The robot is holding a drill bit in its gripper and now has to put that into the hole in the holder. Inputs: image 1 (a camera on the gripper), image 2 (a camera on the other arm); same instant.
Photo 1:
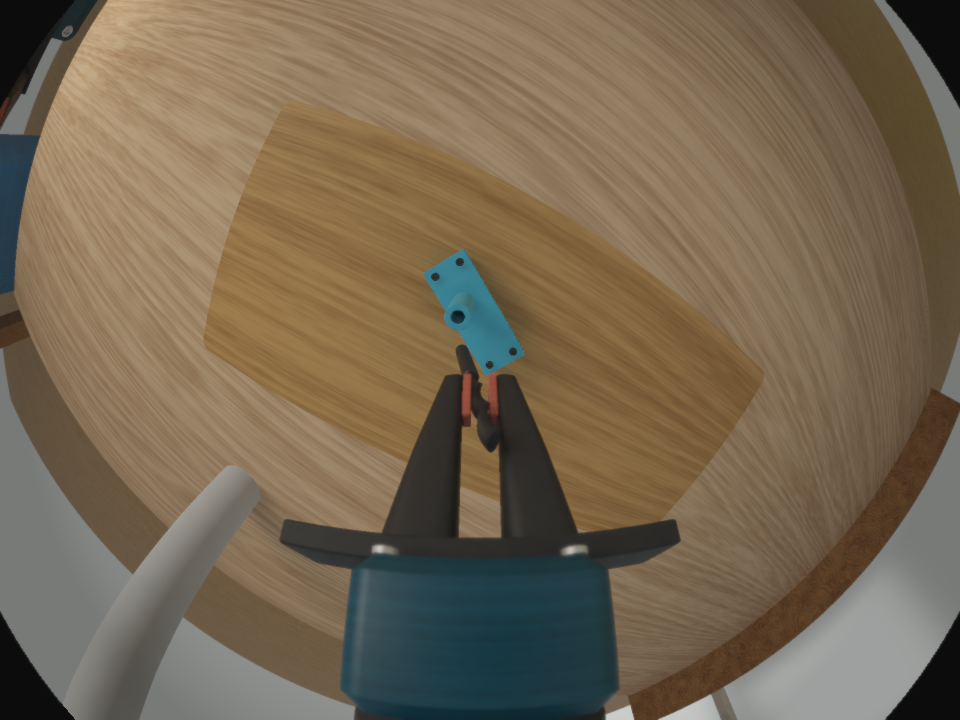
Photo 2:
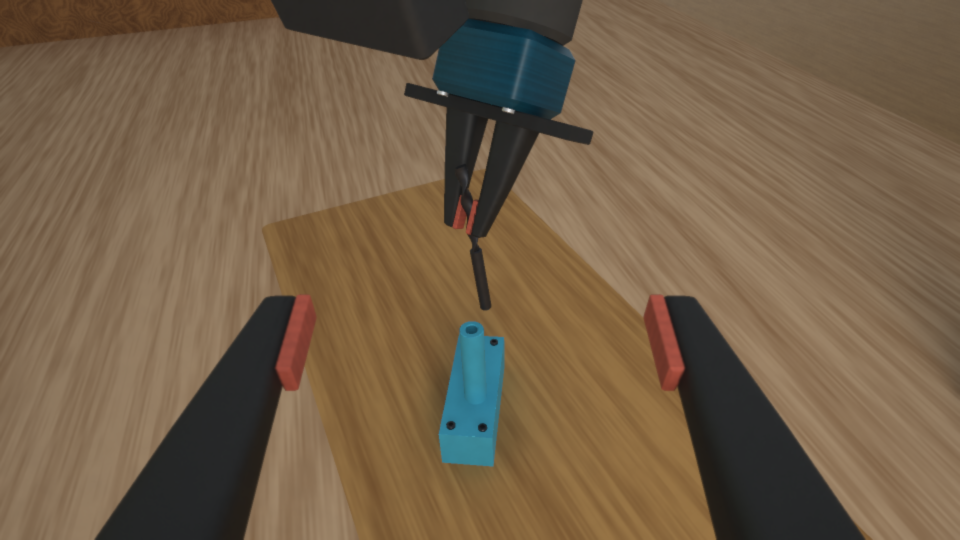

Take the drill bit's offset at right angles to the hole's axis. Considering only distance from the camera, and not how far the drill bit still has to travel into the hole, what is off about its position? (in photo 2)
It is too far from the camera
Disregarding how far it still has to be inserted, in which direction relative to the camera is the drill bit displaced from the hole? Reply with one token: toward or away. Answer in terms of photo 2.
away
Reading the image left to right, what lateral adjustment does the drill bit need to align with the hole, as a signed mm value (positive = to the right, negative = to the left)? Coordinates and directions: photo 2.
-7.8 mm
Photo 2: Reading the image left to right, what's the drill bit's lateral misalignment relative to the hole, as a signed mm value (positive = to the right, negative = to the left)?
+7.8 mm
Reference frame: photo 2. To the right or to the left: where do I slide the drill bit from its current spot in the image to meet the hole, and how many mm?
To the left, 7.8 mm
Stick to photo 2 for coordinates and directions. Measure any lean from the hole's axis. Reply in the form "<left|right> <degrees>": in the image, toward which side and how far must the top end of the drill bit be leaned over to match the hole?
right 6
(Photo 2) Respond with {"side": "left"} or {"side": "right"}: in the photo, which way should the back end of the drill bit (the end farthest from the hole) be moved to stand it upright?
{"side": "right"}
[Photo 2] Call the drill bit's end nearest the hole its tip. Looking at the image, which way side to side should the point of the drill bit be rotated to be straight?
Left
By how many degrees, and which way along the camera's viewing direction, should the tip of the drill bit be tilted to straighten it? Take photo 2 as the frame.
5° away from the camera
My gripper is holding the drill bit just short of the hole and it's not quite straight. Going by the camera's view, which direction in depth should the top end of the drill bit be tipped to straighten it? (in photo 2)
Toward the camera
